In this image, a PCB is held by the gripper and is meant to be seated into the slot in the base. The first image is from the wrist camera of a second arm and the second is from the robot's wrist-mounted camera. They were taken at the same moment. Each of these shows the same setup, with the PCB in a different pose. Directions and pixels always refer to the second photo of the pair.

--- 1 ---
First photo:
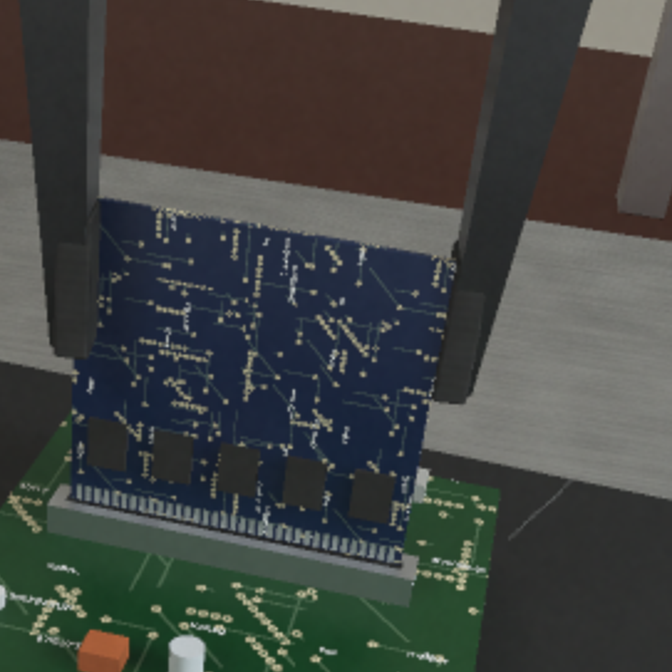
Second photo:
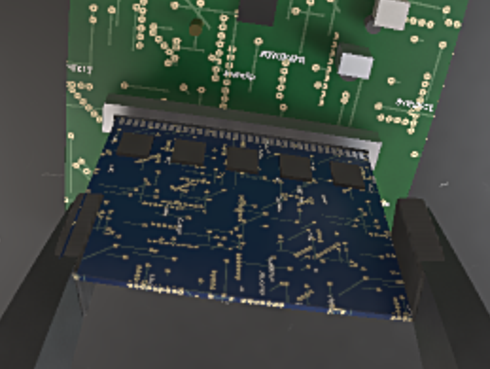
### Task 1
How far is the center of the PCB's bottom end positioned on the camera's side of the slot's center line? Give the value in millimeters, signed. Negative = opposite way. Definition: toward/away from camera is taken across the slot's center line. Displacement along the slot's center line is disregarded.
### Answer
0.1
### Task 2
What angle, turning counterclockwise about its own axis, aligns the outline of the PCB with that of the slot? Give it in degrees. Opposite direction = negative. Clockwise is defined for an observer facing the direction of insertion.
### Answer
0.0
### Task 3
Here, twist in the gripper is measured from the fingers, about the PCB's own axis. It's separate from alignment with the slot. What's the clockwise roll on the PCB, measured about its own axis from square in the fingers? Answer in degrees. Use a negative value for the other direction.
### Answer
8.4
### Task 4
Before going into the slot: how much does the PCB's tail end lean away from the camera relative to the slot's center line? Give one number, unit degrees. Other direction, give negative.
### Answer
0.0
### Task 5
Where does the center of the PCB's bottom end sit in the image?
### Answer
(242, 136)
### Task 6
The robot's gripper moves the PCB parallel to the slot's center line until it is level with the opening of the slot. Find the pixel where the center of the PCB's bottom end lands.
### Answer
(242, 136)

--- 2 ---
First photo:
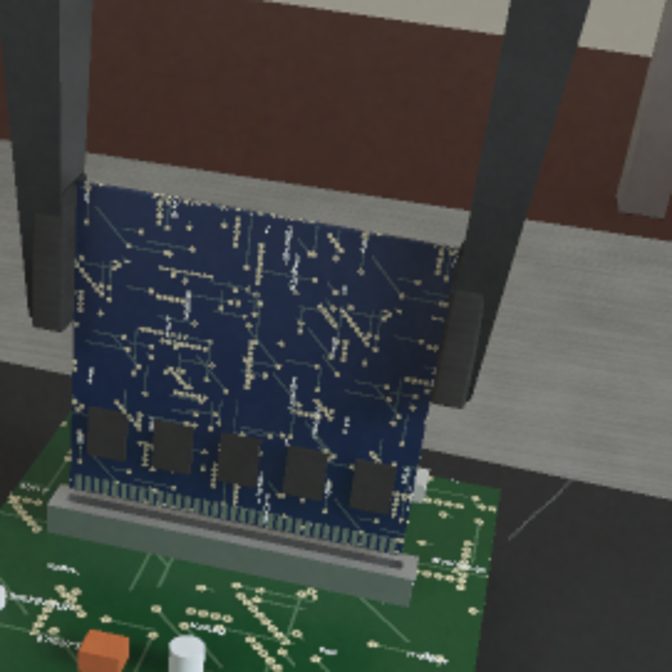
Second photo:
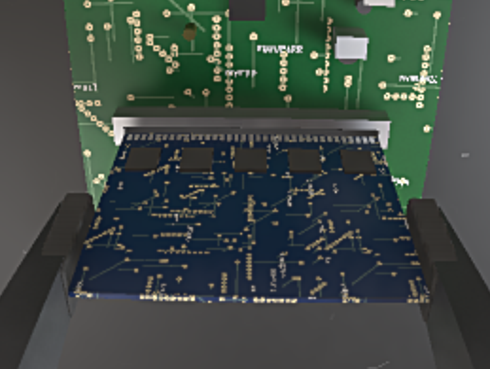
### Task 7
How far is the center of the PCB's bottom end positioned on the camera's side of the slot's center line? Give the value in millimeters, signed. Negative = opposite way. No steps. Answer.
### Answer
0.0
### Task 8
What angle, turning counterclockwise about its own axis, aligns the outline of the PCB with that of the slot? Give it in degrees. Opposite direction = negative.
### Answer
0.0
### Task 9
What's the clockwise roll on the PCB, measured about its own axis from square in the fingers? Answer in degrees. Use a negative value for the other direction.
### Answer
0.0
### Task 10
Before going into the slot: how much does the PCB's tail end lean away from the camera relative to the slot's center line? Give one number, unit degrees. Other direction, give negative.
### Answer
0.0
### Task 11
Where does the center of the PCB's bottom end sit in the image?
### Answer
(251, 136)
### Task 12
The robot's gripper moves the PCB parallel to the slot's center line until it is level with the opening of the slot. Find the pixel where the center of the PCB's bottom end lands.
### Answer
(251, 132)

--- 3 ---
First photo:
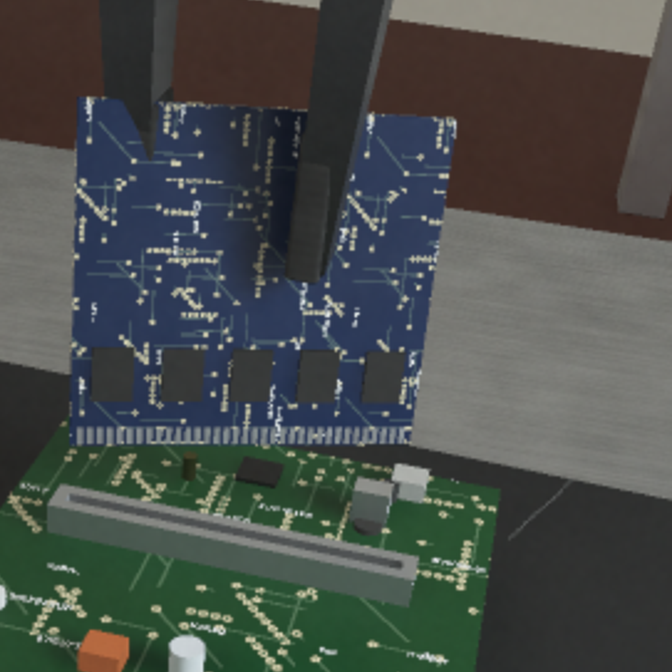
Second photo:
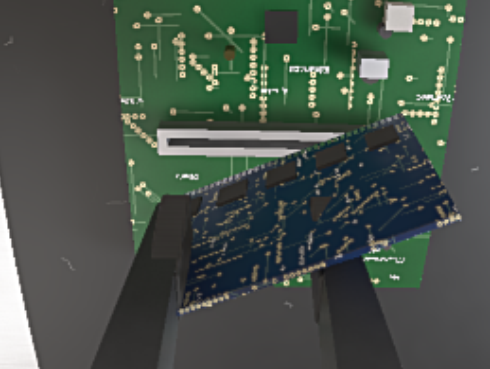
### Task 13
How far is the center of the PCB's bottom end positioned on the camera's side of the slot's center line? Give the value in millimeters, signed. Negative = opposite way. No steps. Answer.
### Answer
4.5
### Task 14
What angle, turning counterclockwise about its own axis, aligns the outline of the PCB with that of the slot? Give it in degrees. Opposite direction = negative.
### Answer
-24.1
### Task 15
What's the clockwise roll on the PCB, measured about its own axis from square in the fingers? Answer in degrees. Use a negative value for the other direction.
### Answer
-23.8
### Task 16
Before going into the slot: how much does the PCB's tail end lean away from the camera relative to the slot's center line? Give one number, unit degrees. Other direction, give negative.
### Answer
-7.3
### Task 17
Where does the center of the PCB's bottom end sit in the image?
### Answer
(283, 158)
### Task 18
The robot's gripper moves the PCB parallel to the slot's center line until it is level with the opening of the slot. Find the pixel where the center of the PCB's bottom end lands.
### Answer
(282, 131)

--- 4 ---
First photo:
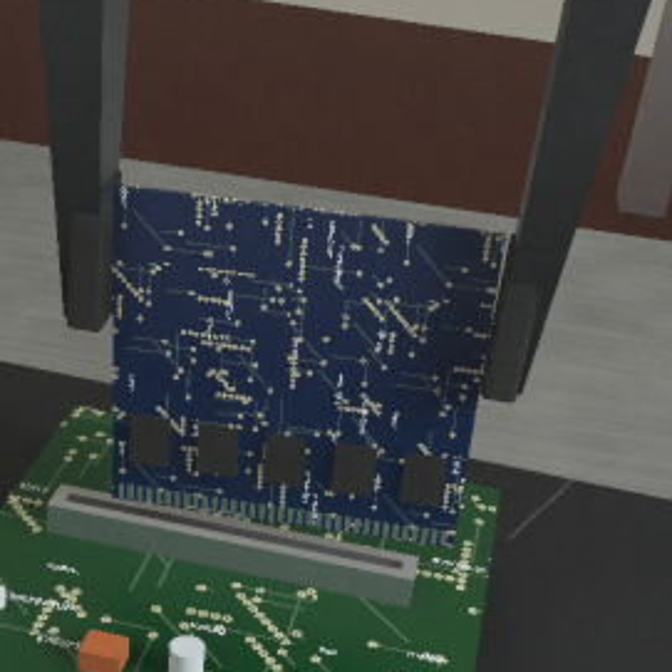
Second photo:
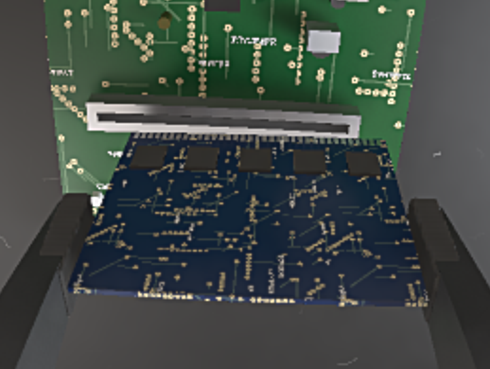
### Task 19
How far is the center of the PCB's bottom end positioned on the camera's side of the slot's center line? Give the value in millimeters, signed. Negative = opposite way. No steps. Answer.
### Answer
-1.3
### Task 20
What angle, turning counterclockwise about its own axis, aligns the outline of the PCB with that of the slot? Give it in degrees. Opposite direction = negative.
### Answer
-2.5
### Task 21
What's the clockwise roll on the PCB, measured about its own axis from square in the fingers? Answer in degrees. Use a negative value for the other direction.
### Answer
0.0
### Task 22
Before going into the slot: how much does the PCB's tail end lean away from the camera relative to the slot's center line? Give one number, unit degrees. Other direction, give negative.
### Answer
0.0
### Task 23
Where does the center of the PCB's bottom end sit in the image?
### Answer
(257, 136)
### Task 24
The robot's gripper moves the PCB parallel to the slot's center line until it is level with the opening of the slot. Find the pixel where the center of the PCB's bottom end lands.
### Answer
(257, 127)

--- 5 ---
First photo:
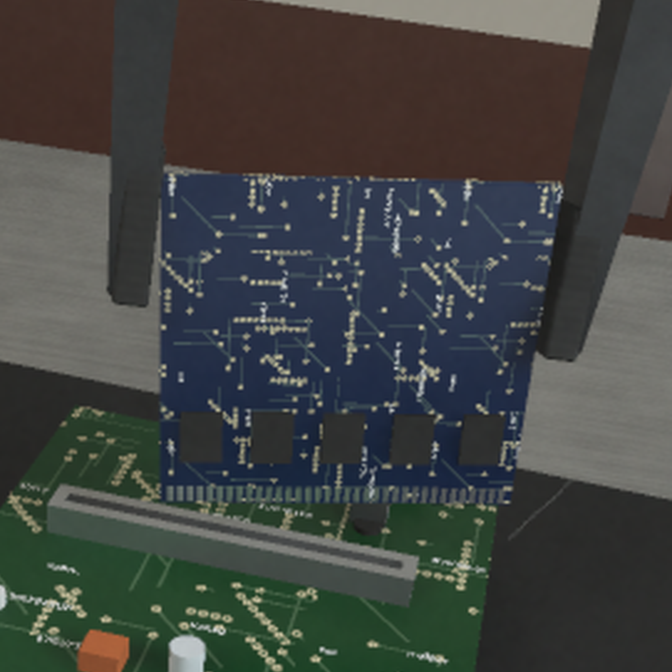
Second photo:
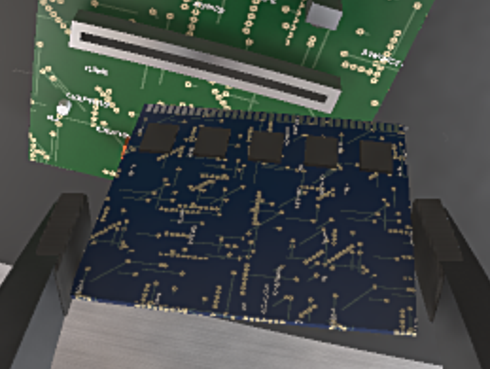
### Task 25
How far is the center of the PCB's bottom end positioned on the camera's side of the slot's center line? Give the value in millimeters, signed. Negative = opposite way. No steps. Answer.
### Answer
-4.0
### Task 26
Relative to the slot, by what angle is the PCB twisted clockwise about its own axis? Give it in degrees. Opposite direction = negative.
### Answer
-15.6
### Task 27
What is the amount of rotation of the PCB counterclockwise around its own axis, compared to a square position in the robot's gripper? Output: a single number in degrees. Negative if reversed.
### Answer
0.3
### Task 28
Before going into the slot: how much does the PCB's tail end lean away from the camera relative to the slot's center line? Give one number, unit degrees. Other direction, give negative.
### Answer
-0.7
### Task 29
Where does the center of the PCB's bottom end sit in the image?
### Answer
(272, 114)
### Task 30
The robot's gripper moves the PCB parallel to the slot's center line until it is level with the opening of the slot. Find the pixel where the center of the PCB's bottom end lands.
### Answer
(274, 87)
